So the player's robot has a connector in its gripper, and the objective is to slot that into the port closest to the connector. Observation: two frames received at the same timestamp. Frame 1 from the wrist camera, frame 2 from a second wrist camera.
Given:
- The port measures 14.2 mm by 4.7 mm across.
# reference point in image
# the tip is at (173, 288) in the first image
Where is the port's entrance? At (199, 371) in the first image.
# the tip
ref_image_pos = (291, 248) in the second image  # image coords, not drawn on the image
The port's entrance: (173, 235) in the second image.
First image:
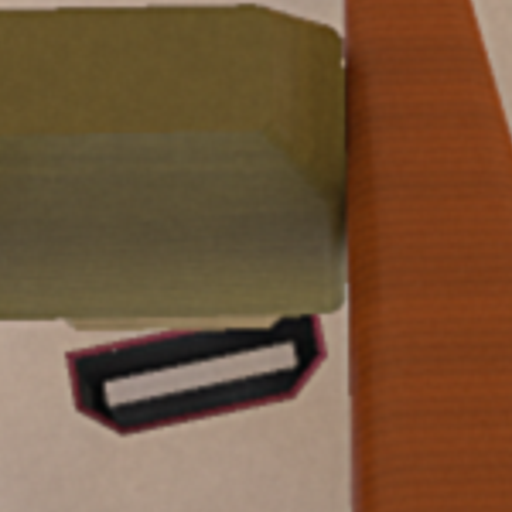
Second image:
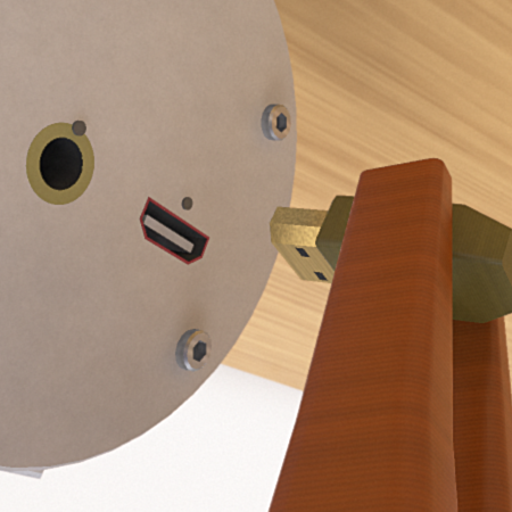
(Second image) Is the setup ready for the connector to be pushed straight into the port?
No. Roll the connector 11 degrees counterclockwise, as seen from its back end. Then slide it straight in.
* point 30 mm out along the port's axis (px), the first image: (156, 241)
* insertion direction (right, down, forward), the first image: [0.01, 0.36, 0.93]
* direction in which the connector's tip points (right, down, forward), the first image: [-0.01, 0.38, 0.92]
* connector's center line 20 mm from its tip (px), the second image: (420, 260)
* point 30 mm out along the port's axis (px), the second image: (349, 254)
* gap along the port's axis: 21 mm
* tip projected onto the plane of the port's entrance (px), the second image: (174, 235)
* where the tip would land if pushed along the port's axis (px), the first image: (200, 371)
